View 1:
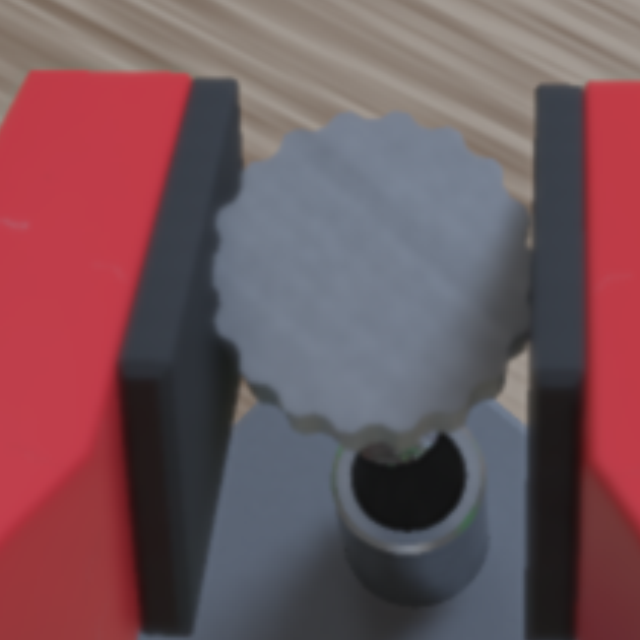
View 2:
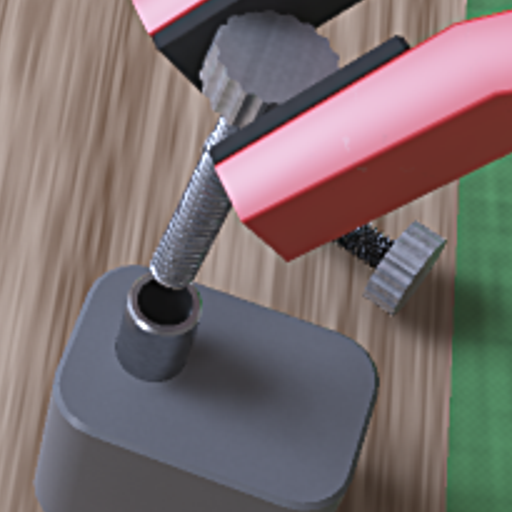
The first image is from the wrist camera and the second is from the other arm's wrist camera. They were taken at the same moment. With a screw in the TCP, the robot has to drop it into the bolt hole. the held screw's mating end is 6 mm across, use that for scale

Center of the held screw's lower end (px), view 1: (391, 416)
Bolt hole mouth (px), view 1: (408, 475)
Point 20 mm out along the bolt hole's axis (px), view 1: (393, 363)
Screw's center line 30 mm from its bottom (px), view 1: (379, 314)
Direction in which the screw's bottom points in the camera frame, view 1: [-0.03, 0.24, 0.97]
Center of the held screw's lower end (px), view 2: (172, 270)
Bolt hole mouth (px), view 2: (165, 301)
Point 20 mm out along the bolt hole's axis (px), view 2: (189, 218)
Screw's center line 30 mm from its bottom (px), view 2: (250, 115)
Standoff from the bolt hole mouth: 9.1 mm
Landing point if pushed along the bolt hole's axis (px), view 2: (162, 307)
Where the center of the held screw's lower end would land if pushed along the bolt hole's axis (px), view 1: (398, 464)
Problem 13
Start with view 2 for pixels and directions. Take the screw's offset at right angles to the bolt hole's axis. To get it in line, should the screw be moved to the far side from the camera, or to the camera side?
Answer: To the far side from the camera, 0.9 mm.
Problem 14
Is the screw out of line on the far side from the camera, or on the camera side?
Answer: On the camera side, 0.9 mm.
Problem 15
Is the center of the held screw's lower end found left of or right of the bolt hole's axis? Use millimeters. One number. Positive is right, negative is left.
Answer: -0.2
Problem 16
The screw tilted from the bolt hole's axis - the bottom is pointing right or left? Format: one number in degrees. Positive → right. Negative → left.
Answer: -7
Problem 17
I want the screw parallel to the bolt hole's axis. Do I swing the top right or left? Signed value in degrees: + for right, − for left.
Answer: -7
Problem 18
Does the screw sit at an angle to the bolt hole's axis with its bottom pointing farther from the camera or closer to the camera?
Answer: Closer
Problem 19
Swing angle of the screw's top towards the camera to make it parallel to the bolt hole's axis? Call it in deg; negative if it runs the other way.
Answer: 7
